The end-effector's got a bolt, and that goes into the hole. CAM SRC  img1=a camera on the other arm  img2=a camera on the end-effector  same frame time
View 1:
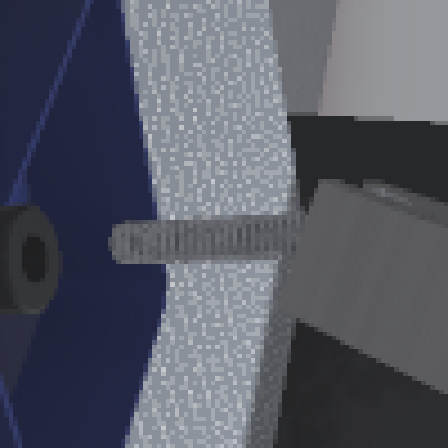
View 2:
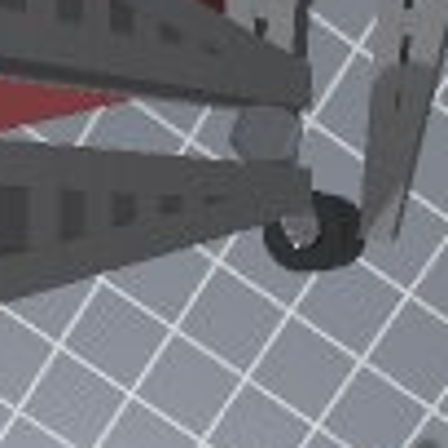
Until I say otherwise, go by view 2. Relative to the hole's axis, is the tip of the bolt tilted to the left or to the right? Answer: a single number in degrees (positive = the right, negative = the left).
-0.6
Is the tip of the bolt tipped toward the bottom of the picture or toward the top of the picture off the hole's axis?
down
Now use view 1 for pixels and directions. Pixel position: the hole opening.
x=34, y=259
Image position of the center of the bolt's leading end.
x=124, y=243
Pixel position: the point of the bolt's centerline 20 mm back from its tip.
x=288, y=236
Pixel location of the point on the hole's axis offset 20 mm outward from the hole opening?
x=226, y=251
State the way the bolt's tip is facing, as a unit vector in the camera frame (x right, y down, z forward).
[-0.75, -0.07, 0.66]
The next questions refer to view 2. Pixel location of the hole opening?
x=304, y=231
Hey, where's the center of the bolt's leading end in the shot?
x=303, y=230
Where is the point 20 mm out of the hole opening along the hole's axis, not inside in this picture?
x=280, y=230
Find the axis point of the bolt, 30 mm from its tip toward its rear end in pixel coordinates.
x=266, y=134
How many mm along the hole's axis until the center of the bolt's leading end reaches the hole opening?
10 mm
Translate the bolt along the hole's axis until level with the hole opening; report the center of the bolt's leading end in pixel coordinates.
x=313, y=231
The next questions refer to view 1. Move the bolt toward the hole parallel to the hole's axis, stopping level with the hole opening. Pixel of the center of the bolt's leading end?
x=33, y=247
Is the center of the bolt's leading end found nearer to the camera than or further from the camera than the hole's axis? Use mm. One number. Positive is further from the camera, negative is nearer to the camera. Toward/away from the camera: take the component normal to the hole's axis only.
0
